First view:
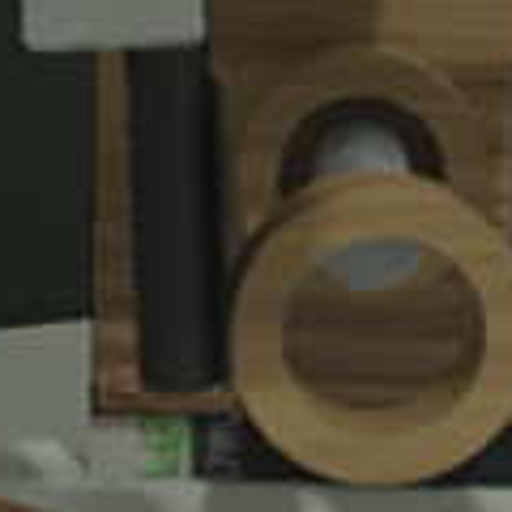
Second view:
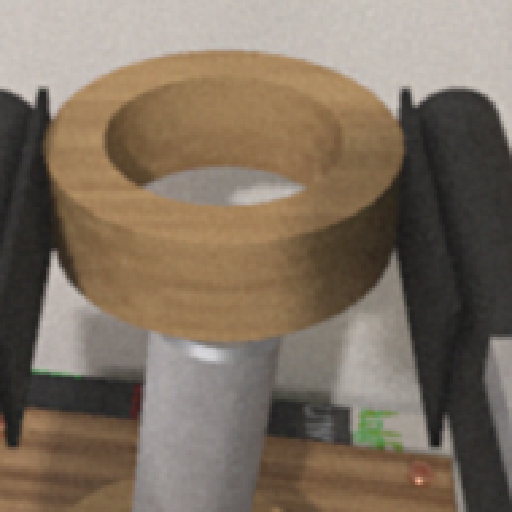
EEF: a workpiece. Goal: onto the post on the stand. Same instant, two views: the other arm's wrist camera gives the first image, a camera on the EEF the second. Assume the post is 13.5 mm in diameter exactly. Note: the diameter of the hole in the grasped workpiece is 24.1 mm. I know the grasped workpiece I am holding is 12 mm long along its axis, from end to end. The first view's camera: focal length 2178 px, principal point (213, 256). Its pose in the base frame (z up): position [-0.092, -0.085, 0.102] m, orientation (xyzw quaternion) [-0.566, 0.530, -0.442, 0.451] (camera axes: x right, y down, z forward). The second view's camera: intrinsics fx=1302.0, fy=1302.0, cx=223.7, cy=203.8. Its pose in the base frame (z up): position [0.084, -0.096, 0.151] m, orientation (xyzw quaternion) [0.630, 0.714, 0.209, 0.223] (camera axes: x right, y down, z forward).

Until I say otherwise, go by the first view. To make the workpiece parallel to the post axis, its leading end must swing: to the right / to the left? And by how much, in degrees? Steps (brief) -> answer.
Leading end at (370, 314)
10 mm back along its center line: (381, 334)
If it were straight, that would be at (372, 334)
The difference has a component of 9.2 px to the right
At about 8.56 px/mm, that's 9.2 / 8.56 = 1.1 mm
Its back end leans asin(1.1 / 10) = 6° that way, so its leading end points to the left
Answer: 6° right
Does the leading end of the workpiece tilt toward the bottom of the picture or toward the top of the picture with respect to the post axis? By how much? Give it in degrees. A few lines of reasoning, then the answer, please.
Leading end at (370, 314)
10 mm back along its center line: (381, 334)
If it were straight, that would be at (372, 334)
The difference has a component of 0.3 px toward the bottom of the picture
At about 8.3 px/mm, that's 0.3 / 8.3 = 0.0 mm
Its back end leans asin(0.0 / 10) = 0° that way
Answer: 0°
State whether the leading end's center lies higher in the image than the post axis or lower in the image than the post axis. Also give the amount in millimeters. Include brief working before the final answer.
Leading end at (370, 314), post at (369, 238)
Gap along the axis ≈ 3.6 mm
Pushed straight on, it lands at (369, 307)
Its miss has a component of 69.2 px toward the bottom of the picture
Scale that way ≈ 7.96 px/mm
Offset = 69.2 / 7.96 = 8.7 mm
Answer: 8.7 mm lower
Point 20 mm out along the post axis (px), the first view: (373, 272)
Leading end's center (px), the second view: (224, 230)
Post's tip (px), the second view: (219, 310)
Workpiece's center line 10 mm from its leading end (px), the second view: (224, 151)
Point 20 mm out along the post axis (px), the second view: (242, 146)
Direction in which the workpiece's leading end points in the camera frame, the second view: [0.00, 0.81, 0.58]
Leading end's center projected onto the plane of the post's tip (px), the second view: (220, 257)
